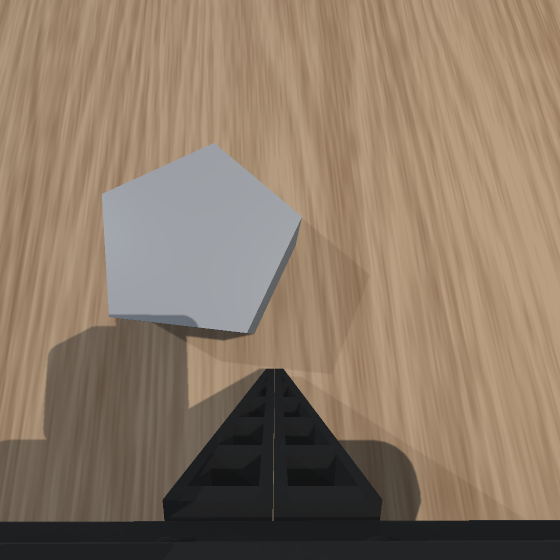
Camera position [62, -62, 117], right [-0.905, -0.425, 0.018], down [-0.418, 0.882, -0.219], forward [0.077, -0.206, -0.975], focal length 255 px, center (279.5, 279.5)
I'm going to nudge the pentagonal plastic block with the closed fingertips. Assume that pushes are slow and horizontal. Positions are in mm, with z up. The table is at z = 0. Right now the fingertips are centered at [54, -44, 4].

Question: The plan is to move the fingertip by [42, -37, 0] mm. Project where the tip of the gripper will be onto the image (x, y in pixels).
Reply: [226, 265]

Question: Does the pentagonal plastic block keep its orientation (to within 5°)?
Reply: No.

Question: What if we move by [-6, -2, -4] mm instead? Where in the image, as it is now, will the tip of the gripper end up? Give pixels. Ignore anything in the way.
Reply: [288, 384]
